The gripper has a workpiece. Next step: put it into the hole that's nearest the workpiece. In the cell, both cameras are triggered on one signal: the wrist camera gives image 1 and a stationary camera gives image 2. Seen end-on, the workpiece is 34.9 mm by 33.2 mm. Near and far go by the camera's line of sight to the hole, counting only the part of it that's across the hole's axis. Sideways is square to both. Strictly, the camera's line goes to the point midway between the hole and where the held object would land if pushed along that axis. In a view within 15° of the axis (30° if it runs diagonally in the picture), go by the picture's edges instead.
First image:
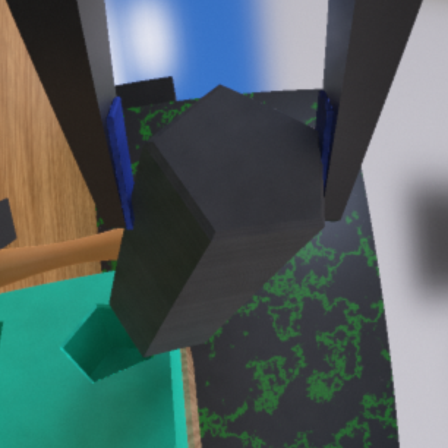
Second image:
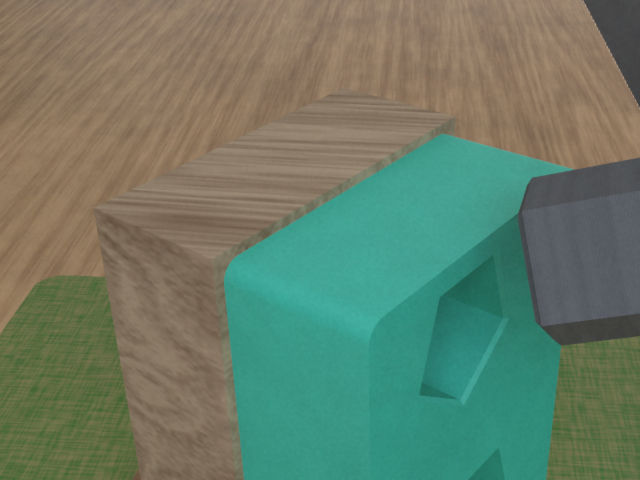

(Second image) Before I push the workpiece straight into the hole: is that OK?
Not yet. Tilt the workpiece's rear end 28.6° toward the bottom of the picture and 10.7° to the near side, pivoting on its tip. Turn it 5.6° counterclockwise, as seen from its rear end. Shift the workpiece 18.9 mm toward the bottom of the picture and 11.3 mm to the far side. Then slide it straight in.
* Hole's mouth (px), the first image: (109, 338)
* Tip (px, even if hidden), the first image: (162, 309)
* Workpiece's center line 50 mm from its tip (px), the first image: (194, 251)
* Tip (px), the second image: (536, 264)
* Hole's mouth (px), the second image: (467, 335)
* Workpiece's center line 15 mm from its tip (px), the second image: (614, 252)
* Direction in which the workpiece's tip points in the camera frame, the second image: [-0.92, 0.16, 0.36]
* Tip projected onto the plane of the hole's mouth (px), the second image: (477, 243)
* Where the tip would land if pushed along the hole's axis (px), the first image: (169, 334)
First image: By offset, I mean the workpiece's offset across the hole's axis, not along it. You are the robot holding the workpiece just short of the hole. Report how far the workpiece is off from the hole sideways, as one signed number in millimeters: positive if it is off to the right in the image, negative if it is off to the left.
+20.8 mm
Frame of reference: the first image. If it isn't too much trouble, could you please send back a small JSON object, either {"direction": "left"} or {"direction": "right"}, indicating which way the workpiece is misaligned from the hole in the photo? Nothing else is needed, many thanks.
{"direction": "right"}
